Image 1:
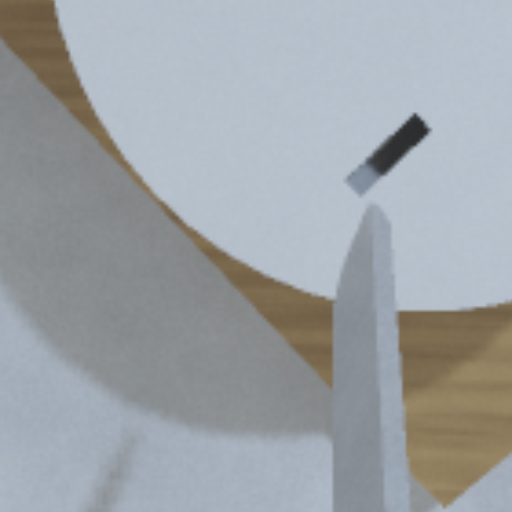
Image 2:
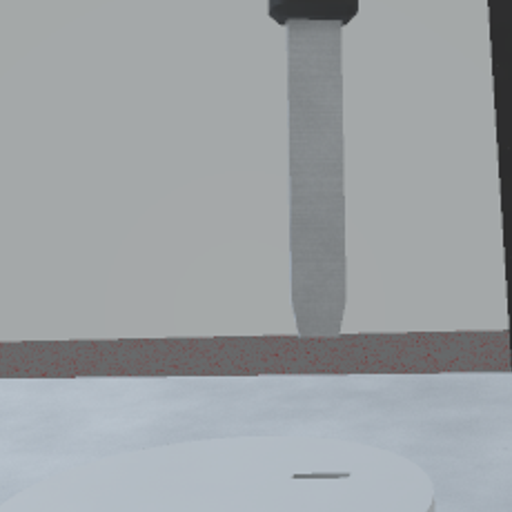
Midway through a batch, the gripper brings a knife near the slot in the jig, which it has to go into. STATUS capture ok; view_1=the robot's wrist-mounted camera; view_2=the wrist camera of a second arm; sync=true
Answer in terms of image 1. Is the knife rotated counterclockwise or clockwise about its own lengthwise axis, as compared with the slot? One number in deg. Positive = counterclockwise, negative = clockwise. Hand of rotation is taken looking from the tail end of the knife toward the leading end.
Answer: 24
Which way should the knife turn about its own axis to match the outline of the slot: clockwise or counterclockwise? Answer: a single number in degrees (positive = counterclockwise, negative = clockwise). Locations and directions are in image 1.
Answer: -24
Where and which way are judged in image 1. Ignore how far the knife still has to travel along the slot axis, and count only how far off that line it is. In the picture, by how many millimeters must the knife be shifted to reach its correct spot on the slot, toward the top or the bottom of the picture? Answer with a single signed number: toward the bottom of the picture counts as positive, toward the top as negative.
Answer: -4.3 mm
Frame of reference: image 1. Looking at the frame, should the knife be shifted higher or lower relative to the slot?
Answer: Higher
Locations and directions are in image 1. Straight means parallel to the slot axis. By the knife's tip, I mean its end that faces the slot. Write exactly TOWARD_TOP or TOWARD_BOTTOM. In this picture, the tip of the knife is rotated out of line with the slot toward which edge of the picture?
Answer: TOWARD_TOP
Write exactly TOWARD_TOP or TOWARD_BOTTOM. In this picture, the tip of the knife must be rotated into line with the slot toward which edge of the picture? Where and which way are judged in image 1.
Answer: TOWARD_BOTTOM
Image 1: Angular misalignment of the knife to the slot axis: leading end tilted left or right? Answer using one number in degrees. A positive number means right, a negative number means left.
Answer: -12
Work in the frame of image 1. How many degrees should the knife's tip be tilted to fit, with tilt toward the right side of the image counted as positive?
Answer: 12°
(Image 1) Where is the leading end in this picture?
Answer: (359, 236)
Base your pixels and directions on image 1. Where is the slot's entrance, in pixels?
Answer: (387, 155)
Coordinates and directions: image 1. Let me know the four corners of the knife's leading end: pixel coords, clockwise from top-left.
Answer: (369, 201), (378, 204), (351, 270), (342, 267)
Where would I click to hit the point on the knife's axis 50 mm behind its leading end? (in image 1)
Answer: (367, 475)
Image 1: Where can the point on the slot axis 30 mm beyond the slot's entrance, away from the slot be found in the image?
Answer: (338, 198)
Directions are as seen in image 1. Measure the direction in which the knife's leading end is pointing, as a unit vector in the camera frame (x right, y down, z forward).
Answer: [-0.03, -0.50, 0.87]
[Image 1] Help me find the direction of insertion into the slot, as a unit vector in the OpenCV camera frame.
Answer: [0.17, -0.29, 0.94]
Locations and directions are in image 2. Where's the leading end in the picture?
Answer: (318, 337)
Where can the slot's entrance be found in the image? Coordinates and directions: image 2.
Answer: (320, 475)
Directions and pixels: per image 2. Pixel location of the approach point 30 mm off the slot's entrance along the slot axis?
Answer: (308, 341)
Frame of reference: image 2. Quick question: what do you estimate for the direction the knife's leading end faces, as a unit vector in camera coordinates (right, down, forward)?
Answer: [0.01, 1.00, -0.09]
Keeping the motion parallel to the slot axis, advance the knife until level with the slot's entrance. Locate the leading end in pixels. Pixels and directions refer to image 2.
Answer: (331, 468)
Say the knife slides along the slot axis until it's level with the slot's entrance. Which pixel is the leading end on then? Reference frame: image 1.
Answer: (405, 189)
